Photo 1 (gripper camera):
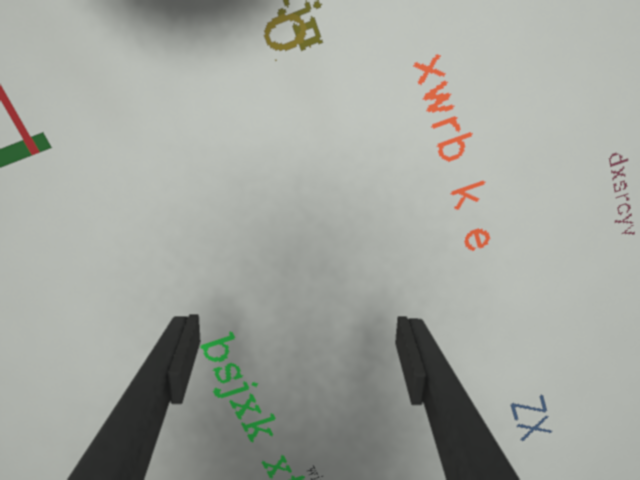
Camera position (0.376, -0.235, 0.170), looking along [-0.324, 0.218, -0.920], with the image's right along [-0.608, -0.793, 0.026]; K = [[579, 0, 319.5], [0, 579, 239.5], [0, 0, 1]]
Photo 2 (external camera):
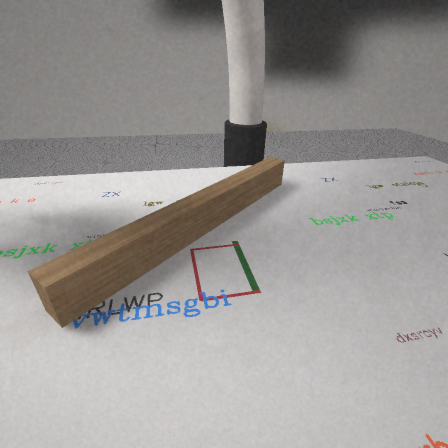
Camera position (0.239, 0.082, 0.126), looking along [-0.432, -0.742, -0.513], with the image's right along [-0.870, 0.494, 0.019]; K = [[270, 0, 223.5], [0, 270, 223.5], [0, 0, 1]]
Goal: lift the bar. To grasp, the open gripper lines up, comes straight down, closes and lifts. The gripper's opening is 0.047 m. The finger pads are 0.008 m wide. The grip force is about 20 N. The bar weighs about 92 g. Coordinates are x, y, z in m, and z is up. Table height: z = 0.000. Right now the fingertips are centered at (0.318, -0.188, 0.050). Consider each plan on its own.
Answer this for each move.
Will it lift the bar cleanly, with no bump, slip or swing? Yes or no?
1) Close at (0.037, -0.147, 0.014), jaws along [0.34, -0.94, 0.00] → Yes
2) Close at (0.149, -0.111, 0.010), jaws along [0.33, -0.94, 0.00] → Yes
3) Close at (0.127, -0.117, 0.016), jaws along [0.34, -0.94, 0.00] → Yes
